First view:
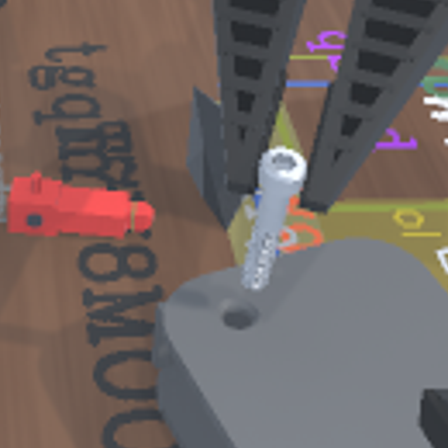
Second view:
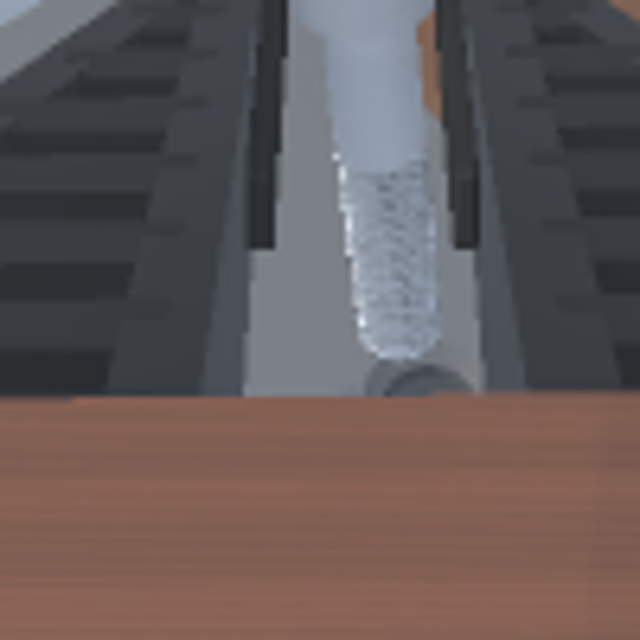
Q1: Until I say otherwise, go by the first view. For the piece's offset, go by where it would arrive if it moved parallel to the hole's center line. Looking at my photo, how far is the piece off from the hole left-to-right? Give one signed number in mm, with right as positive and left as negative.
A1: +2.4 mm

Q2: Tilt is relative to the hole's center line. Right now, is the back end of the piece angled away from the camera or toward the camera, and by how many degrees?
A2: Toward the camera, 7.2 degrees

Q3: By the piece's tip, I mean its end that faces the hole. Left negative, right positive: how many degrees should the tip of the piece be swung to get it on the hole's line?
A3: 3.6°

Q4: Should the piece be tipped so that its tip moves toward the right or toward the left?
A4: Its tip should move toward the right.
